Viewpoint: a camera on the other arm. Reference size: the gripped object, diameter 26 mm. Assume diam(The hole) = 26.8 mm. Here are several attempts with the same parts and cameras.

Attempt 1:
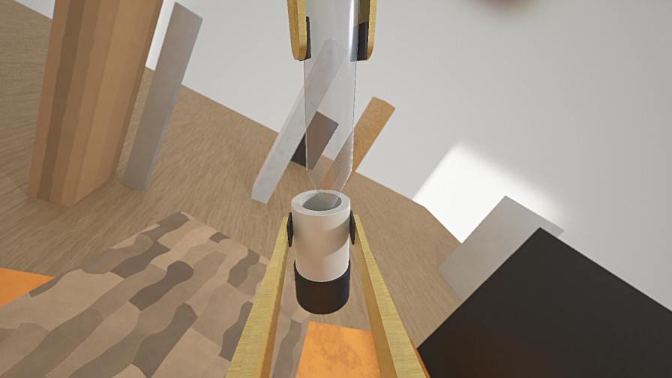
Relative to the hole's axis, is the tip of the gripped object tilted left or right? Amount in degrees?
left, 1°

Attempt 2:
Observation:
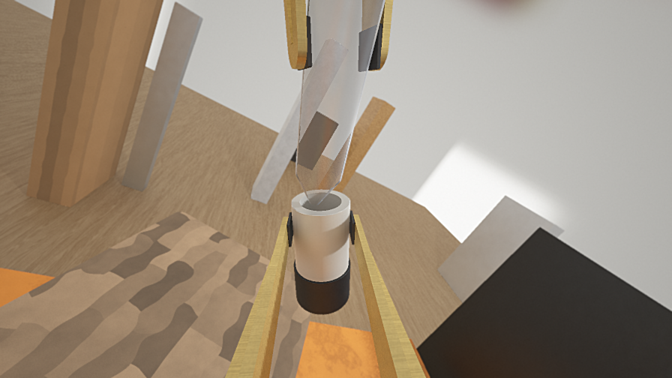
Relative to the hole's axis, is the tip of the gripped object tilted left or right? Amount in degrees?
left, 8°

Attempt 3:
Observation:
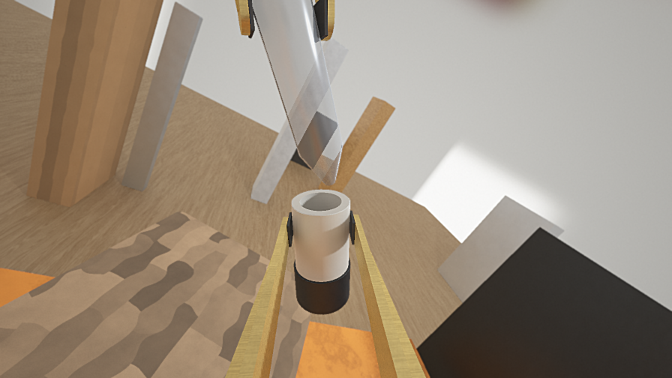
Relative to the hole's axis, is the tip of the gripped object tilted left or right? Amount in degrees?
right, 13°

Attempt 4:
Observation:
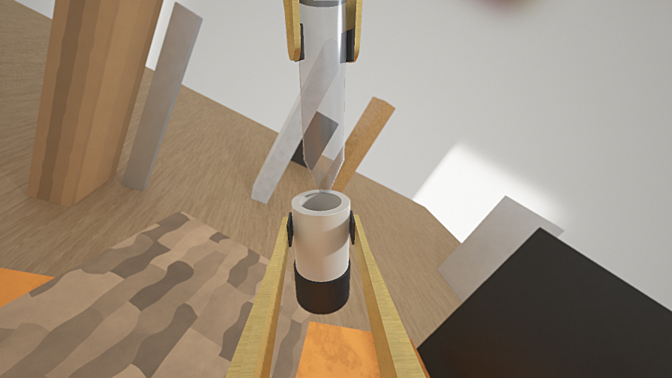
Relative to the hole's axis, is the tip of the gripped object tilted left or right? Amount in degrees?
0°

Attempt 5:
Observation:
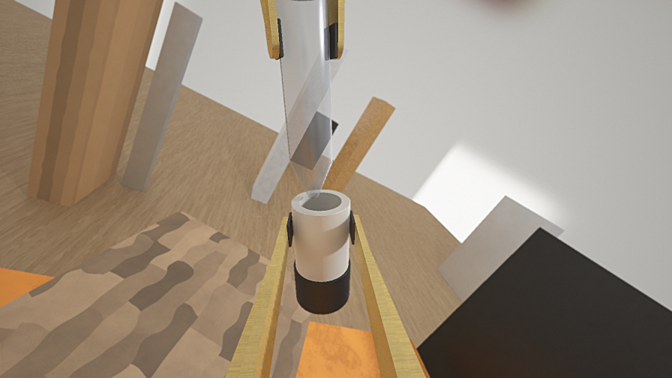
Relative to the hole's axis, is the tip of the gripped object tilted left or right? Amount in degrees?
right, 1°

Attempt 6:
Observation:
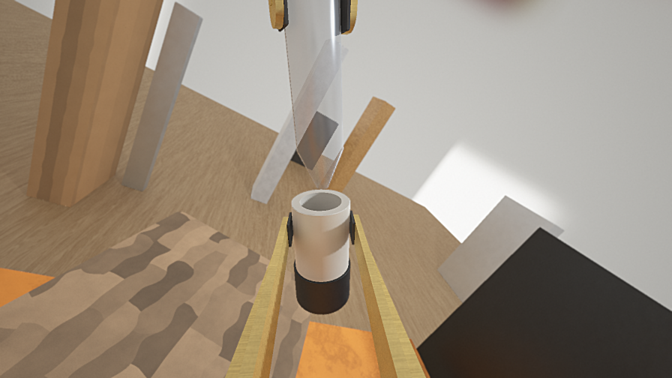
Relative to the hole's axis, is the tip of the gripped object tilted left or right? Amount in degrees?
right, 2°

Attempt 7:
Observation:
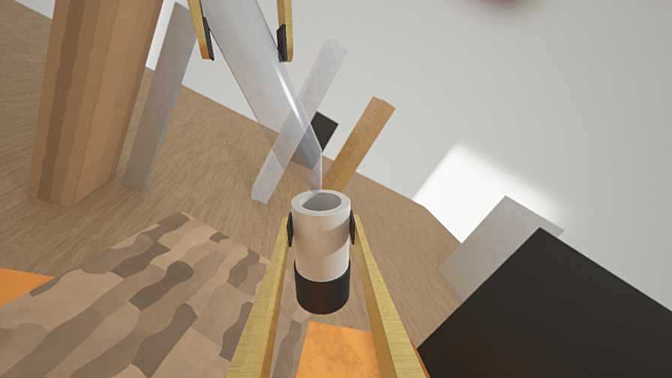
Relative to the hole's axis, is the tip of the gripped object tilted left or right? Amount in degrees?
right, 22°

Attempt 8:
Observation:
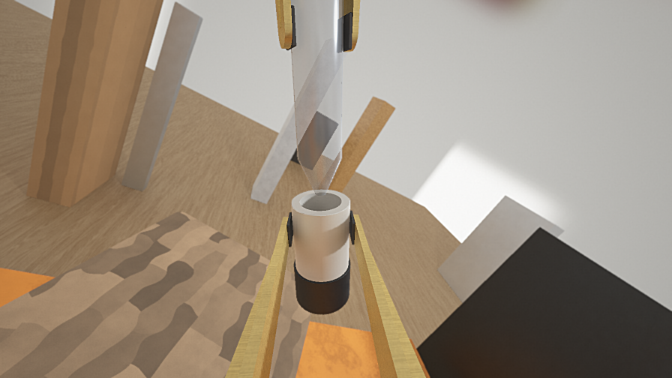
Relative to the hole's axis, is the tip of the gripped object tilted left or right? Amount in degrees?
0°
